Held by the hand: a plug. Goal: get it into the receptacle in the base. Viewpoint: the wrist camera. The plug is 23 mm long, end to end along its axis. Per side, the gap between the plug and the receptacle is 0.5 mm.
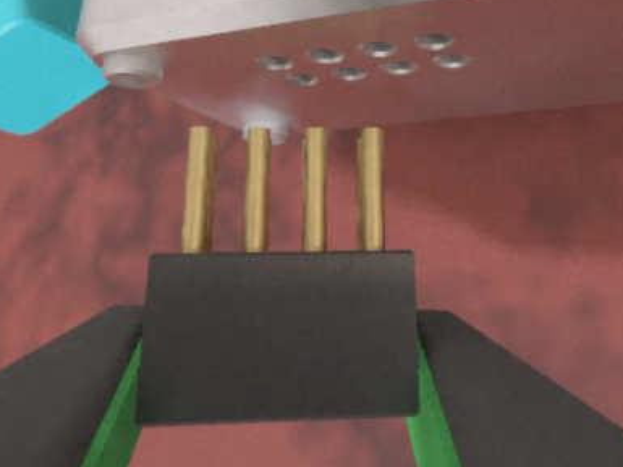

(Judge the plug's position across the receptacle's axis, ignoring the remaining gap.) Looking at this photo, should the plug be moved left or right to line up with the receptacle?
It should be moved right.

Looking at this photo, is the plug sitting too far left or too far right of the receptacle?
It's sitting too far left.

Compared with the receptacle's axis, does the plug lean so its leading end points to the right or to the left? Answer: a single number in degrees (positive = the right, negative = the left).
-2

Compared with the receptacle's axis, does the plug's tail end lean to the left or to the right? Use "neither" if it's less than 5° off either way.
neither

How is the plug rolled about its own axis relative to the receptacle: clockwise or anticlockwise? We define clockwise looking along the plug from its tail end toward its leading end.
clockwise

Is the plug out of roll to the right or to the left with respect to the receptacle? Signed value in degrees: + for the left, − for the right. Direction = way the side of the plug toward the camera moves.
-29

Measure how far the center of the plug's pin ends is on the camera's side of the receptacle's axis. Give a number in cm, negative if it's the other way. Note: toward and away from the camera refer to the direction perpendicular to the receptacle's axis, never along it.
-0.5

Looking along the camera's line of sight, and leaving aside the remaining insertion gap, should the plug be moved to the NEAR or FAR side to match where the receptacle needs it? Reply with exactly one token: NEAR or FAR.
NEAR

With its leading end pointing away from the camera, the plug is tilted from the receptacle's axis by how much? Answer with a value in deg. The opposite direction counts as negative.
-4

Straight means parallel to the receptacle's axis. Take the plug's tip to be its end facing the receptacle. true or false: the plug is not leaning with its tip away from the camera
true
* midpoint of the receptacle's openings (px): (362, 62)
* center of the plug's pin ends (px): (287, 134)
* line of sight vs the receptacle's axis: 70°
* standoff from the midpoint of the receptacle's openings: 0.5 cm
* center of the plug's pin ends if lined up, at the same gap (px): (361, 121)
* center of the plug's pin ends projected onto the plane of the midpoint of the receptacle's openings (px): (291, 78)
